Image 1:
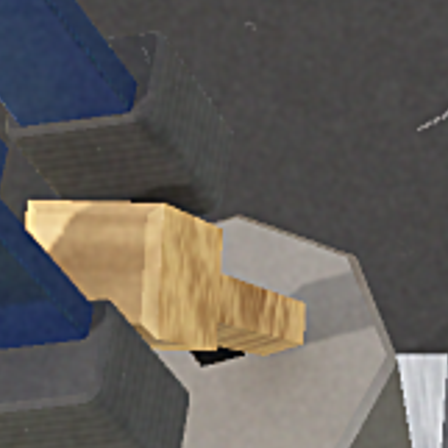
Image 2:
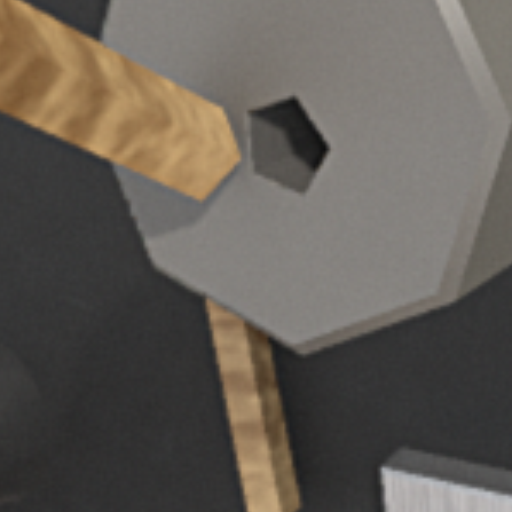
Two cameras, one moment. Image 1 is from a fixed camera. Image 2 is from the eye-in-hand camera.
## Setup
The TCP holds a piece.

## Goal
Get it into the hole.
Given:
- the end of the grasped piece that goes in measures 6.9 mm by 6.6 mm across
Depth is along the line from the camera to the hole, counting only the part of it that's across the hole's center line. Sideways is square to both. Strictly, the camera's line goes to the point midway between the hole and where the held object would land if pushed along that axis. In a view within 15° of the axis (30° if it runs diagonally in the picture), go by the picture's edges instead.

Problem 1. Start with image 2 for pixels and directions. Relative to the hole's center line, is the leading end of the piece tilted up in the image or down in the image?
down
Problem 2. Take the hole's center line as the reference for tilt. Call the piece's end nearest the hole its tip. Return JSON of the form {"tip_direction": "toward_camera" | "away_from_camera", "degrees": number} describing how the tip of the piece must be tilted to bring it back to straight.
{"tip_direction": "toward_camera", "degrees": 13}
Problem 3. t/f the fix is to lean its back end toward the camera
false
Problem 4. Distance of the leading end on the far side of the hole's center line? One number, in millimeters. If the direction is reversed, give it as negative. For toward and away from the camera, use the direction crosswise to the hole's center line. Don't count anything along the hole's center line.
6.0
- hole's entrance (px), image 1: x=217, y=336
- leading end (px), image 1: x=276, y=323
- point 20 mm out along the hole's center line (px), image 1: x=188, y=232
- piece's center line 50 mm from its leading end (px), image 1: x=171, y=292
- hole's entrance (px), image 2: x=284, y=145
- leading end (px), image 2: x=200, y=153
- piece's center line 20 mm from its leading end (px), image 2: x=39, y=75
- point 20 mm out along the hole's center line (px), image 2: x=116, y=218
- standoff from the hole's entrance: 1.8 mm
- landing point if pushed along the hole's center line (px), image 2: x=213, y=147
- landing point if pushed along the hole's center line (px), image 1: x=278, y=331
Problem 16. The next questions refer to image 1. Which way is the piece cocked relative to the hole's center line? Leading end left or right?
right
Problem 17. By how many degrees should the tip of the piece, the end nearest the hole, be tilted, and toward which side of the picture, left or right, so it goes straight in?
10° to the left
